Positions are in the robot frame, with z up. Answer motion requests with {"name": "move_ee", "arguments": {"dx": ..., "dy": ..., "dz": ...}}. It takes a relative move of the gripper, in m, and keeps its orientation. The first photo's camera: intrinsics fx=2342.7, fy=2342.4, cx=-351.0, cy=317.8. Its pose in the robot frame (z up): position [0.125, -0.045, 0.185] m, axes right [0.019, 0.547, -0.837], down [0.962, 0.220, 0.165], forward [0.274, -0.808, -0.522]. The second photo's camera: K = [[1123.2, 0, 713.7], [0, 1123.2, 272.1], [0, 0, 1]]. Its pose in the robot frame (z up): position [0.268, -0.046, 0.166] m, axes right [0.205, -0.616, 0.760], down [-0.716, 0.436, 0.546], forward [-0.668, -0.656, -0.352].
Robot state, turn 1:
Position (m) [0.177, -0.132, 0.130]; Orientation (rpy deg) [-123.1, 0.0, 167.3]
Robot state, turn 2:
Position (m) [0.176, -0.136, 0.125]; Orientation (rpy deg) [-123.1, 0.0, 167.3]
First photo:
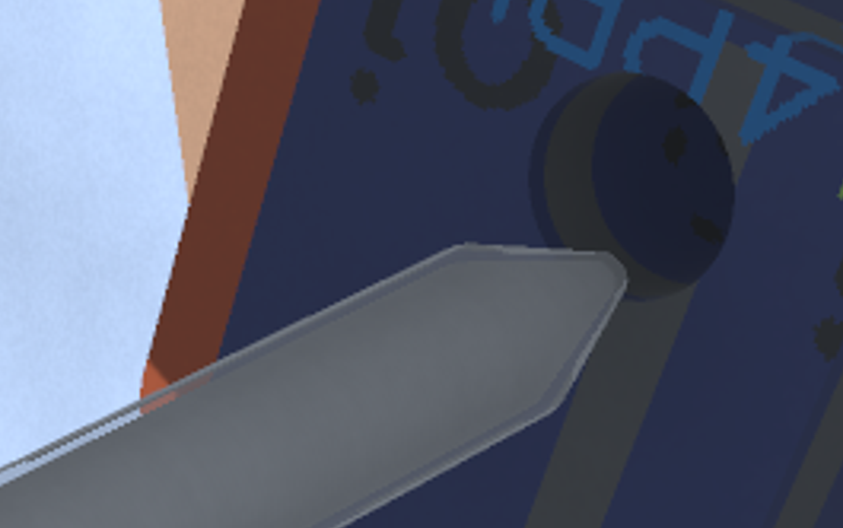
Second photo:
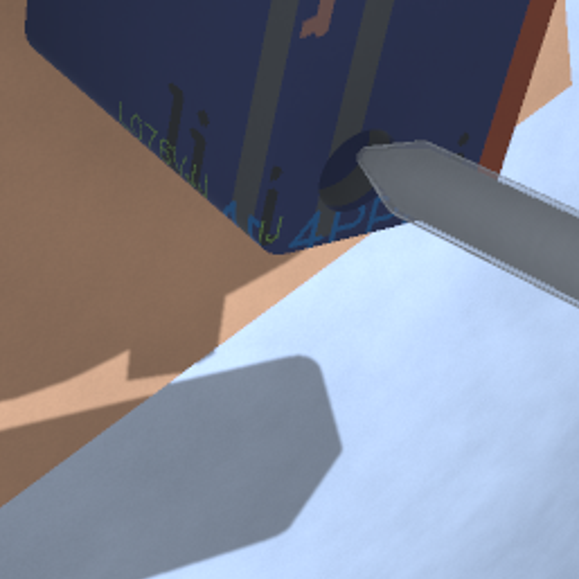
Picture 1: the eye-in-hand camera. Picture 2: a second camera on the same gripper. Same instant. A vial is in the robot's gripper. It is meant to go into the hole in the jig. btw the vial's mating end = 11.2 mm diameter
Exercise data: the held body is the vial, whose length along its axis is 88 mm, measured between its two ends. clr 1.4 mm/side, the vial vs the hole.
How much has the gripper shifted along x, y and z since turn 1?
[-0.001, -0.004, -0.005]

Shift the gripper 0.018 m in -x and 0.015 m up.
{"name": "move_ee", "arguments": {"dx": -0.018, "dy": 0.000, "dz": 0.015}}
